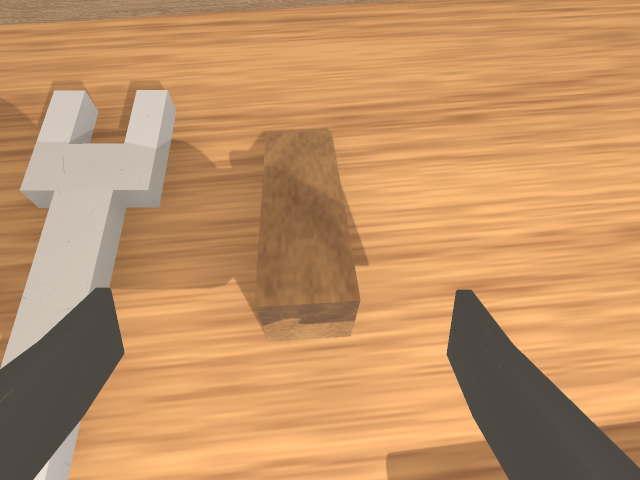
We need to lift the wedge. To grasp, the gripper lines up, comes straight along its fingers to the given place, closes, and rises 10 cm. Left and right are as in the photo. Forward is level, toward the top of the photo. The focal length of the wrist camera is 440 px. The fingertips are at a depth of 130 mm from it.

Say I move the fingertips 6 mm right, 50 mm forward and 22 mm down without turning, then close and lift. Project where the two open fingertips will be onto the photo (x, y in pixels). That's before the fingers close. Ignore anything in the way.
[181, 210] and [433, 211]

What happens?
It's held firmly, and lifts cleanly.
